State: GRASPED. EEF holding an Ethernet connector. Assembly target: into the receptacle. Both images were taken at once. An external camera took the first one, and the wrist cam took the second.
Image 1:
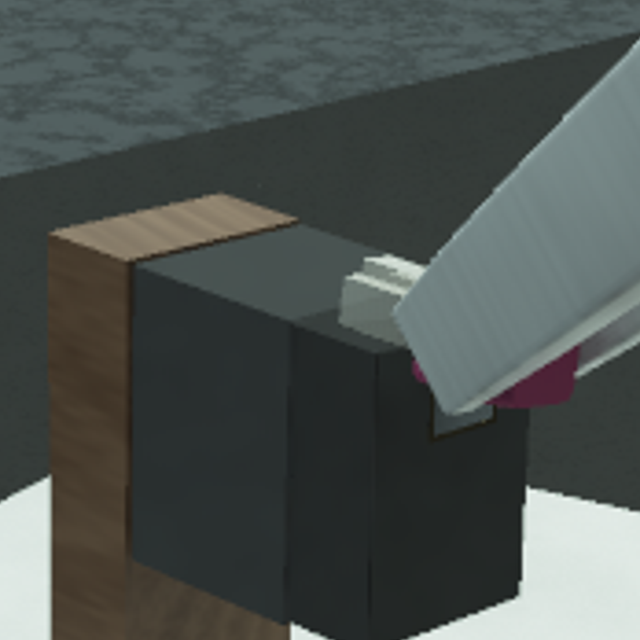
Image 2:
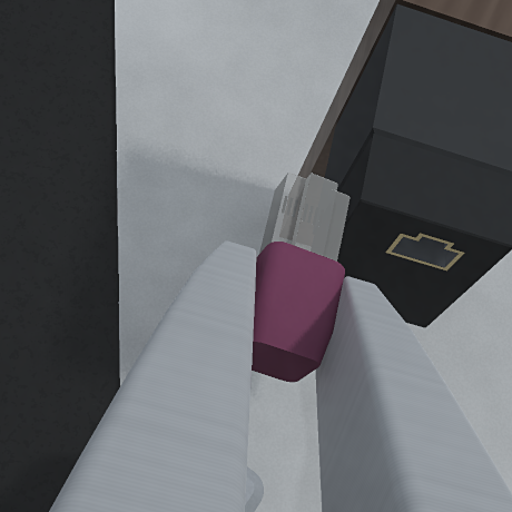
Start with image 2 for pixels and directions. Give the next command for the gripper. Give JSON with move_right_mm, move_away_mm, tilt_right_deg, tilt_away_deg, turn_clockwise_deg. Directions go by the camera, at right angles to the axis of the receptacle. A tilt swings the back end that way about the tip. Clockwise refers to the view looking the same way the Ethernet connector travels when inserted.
{"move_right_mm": 22.8, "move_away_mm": 31.2, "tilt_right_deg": 0, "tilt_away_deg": 0, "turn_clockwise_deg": -8}
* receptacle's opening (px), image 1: (463, 403)
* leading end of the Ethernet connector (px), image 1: (370, 296)
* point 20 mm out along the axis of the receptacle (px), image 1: (565, 440)
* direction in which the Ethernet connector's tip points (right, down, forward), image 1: [-0.80, -0.28, 0.53]
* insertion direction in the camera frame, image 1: [-0.80, -0.28, 0.53]
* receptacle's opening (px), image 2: (424, 252)
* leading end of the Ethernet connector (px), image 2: (312, 192)
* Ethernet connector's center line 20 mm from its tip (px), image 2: (289, 294)
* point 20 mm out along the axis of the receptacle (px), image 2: (410, 338)
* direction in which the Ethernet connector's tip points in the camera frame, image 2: [0.21, -0.90, 0.38]
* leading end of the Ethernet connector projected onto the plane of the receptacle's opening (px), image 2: (322, 145)
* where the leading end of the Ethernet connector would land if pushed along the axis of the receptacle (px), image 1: (318, 278)
